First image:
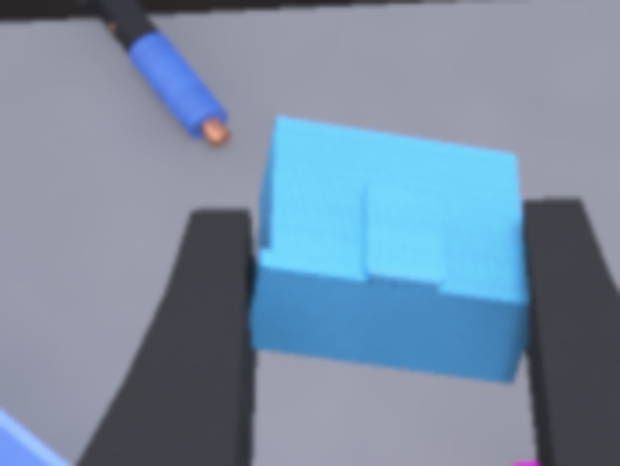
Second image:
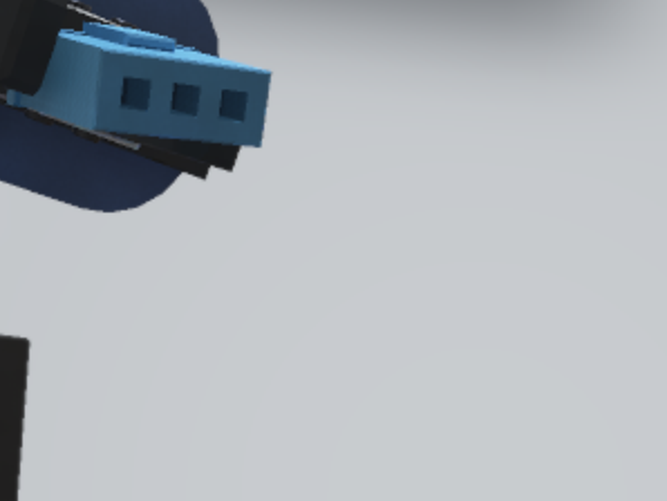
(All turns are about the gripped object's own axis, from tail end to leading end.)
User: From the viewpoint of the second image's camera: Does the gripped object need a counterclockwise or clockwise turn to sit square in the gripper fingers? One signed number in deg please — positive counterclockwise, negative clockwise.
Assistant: -13.2
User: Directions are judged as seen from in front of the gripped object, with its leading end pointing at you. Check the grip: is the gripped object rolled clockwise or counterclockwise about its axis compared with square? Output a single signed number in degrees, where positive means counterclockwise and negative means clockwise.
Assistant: 13.2
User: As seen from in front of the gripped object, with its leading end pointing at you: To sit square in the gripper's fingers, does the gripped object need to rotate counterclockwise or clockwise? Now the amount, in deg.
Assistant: 13.2° clockwise
